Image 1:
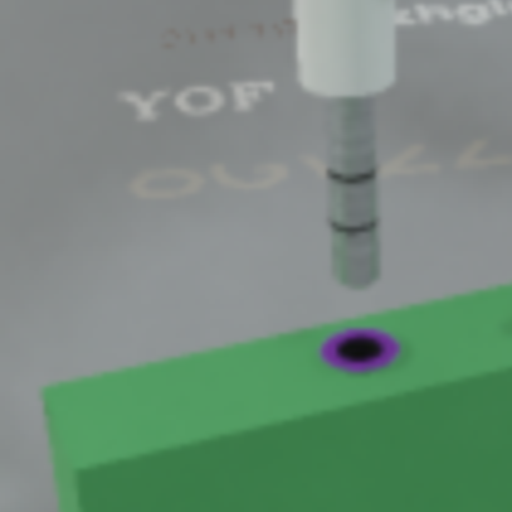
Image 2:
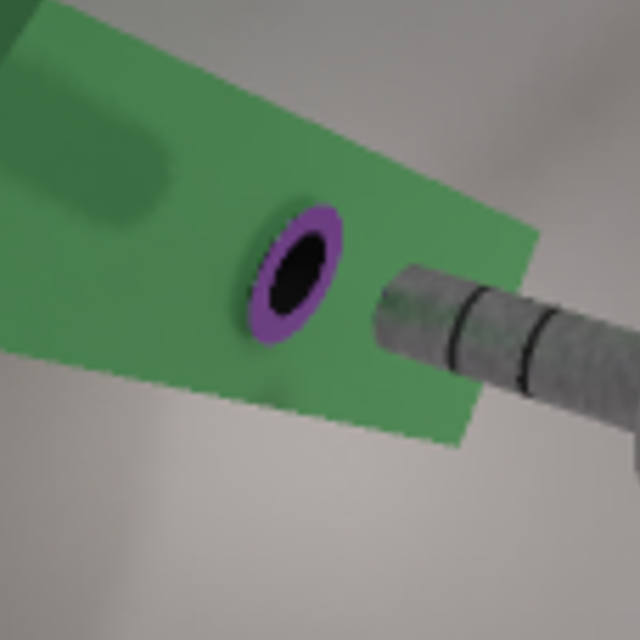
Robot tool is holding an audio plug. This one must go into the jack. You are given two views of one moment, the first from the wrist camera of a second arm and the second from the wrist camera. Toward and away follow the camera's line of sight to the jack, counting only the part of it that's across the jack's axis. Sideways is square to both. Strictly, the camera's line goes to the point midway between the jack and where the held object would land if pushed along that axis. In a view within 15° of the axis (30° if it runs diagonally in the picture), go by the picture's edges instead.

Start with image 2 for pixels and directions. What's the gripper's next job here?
It's lined up and straight, so guide it straight in.
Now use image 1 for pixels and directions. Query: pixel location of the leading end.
[356, 279]
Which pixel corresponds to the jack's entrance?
[359, 349]
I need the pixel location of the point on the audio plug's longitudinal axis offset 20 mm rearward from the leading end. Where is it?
[351, 147]
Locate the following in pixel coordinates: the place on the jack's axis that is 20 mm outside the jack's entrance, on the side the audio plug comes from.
[354, 222]
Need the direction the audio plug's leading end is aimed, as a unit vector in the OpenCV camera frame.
[0.00, 0.85, 0.52]
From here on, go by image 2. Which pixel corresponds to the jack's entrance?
[298, 272]
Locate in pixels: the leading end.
[392, 303]
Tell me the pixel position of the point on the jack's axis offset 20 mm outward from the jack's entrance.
[470, 328]
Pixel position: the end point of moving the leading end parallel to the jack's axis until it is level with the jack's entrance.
[298, 272]
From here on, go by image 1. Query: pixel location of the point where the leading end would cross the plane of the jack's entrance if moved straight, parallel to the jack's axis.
[359, 349]
